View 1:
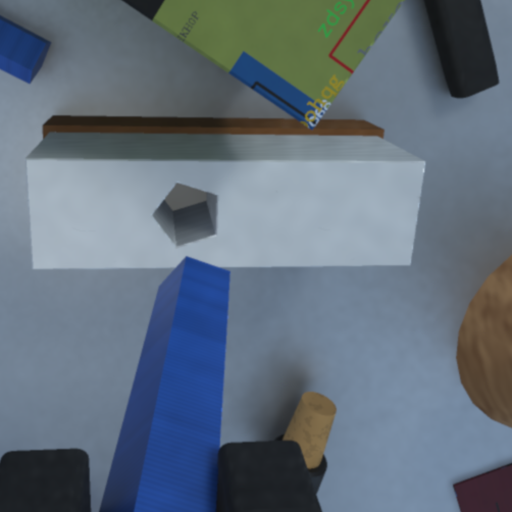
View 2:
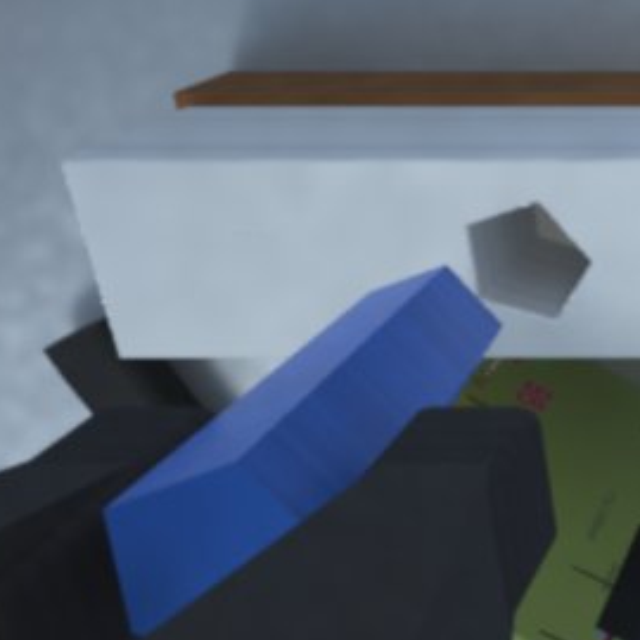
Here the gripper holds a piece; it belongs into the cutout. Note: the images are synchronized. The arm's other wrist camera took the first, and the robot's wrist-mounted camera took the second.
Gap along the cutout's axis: 31.9 mm
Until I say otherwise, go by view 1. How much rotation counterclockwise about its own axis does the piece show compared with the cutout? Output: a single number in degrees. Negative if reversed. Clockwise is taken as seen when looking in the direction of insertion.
0
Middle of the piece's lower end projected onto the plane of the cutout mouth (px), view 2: (521, 238)
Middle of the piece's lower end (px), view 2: (433, 328)
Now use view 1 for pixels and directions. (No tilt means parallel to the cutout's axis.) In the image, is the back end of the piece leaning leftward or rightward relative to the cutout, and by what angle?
Leftward, 10°
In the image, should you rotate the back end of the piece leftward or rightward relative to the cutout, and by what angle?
Rightward, 10°
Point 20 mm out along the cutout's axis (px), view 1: (193, 247)
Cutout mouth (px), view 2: (526, 262)
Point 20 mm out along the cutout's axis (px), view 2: (476, 317)
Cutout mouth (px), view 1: (187, 215)
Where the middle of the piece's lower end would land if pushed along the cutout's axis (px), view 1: (188, 228)
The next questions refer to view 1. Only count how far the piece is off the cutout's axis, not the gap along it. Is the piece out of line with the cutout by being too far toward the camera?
No
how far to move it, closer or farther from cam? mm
closer, 3.4 mm
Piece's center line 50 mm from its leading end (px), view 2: (281, 495)
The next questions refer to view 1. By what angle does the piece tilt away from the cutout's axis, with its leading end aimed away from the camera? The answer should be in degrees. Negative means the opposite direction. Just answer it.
-6
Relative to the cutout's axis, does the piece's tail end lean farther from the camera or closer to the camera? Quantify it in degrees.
Farther, 6°
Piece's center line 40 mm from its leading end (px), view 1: (169, 471)
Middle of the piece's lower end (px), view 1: (197, 288)
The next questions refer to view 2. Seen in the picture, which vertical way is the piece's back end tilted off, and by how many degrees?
Up, 7°
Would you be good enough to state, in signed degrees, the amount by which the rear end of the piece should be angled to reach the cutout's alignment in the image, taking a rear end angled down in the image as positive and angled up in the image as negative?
+7°
